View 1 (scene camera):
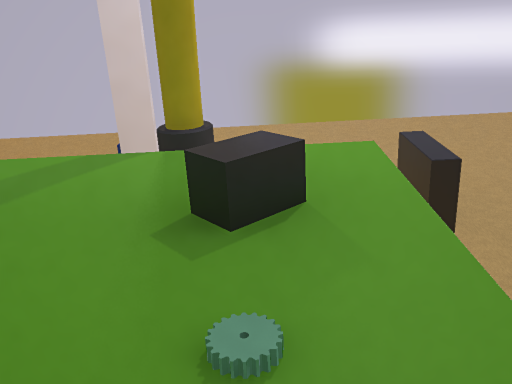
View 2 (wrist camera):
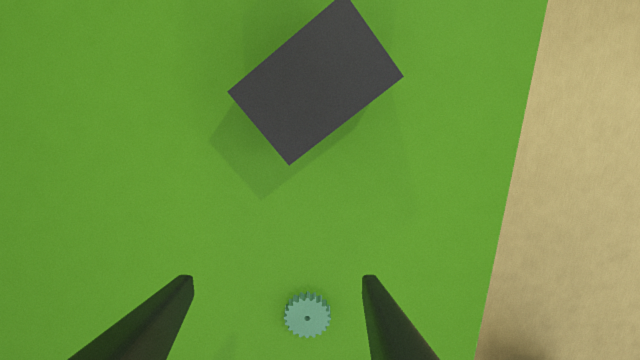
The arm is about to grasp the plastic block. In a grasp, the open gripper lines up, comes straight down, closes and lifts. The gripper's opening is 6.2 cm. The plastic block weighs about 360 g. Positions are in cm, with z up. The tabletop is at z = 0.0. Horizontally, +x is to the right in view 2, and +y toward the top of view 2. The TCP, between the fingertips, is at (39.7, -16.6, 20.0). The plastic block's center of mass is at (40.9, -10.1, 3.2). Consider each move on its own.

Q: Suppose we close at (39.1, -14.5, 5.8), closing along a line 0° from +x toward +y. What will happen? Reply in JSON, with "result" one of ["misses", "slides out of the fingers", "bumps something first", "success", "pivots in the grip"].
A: {"result": "slides out of the fingers"}

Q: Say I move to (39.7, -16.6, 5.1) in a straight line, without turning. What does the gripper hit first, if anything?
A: Nothing

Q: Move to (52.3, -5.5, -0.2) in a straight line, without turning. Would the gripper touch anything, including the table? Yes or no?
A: Yes

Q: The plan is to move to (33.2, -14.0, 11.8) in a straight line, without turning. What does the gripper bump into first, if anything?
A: Nothing
